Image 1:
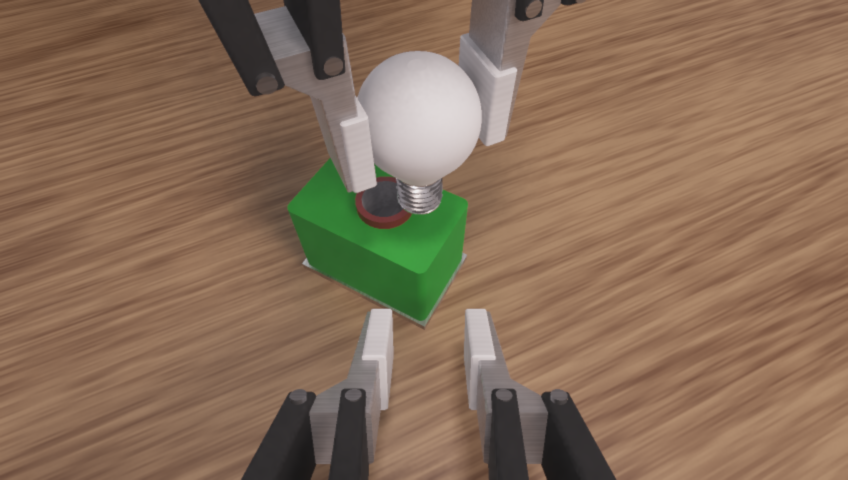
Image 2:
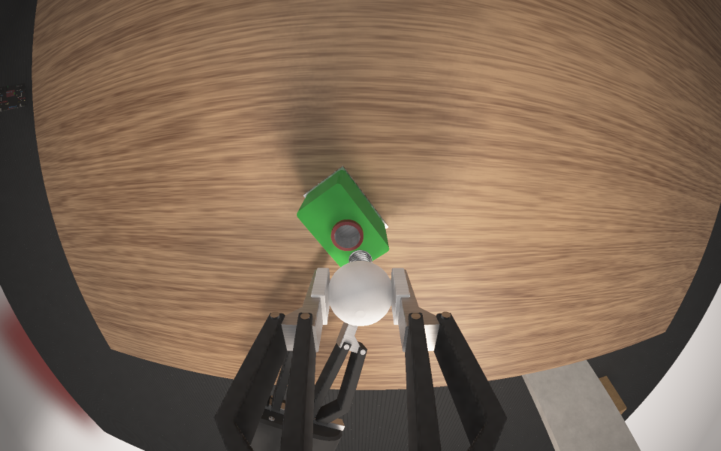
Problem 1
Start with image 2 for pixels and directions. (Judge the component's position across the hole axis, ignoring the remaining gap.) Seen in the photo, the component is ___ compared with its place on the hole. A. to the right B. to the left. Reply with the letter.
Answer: A
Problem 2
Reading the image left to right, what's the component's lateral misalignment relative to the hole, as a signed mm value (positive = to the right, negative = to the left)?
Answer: +10 mm
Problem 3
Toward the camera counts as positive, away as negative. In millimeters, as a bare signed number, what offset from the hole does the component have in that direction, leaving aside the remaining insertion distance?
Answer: -13
